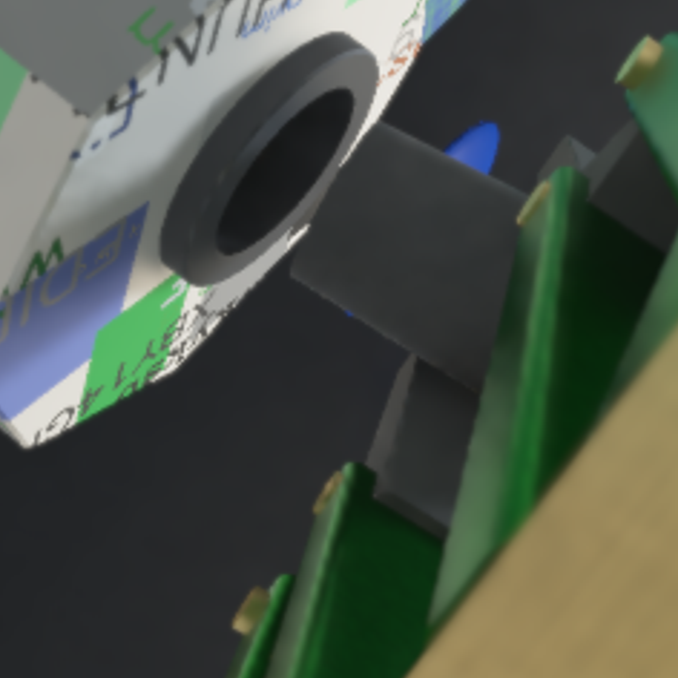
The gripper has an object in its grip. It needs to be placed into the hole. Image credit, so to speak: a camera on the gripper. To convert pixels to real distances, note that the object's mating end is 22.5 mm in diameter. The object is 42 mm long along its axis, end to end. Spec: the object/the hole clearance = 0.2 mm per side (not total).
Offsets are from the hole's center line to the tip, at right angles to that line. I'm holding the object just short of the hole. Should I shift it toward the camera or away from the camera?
I should shift it toward the camera.
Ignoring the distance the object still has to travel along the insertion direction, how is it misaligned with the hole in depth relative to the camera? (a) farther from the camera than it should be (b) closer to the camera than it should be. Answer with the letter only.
a
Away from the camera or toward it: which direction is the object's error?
Away from the camera.
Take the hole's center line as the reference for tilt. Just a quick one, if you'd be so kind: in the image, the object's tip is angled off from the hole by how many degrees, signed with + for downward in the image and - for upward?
+8°
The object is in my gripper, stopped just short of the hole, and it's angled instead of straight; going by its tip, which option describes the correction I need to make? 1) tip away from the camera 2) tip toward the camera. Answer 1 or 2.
1
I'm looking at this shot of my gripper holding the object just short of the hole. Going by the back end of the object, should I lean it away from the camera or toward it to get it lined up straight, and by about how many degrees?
Toward the camera, 8°
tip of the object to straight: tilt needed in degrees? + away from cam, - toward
+8°
